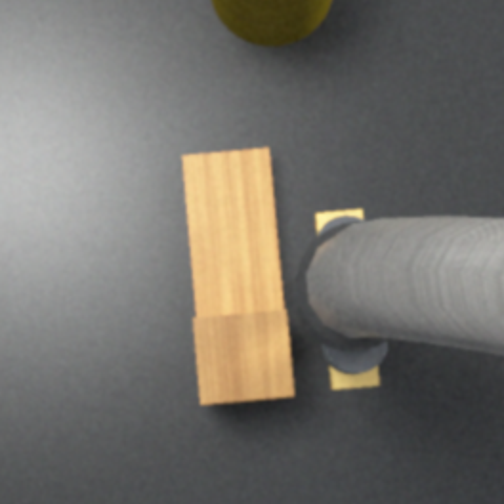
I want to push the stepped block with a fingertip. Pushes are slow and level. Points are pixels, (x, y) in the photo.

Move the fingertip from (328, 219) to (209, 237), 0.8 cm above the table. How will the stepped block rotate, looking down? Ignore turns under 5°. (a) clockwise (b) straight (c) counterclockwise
c
